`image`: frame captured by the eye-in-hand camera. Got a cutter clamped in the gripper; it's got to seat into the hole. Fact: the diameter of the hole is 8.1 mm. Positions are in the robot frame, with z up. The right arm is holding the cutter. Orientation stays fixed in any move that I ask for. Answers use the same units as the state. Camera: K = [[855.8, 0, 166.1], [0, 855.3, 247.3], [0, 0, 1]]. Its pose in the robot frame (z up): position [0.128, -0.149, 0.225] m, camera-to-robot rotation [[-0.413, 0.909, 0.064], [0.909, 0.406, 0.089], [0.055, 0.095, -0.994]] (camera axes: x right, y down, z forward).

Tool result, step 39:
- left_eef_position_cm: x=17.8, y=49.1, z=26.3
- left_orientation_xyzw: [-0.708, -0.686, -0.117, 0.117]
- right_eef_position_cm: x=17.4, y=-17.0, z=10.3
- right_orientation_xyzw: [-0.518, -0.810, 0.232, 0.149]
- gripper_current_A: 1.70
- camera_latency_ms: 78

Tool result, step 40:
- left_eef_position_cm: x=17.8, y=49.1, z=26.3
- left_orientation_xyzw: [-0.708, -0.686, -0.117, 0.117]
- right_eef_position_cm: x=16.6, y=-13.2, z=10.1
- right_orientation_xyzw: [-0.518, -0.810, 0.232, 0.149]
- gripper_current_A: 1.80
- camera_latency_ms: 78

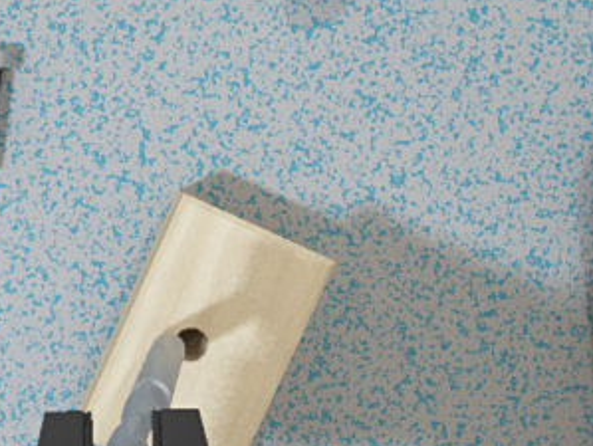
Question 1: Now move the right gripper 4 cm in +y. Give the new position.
x=16.6, y=-9.2, z=10.1
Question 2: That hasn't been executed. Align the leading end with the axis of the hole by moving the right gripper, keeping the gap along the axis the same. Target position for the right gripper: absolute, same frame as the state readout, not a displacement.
x=16.4, y=-12.7, z=10.1
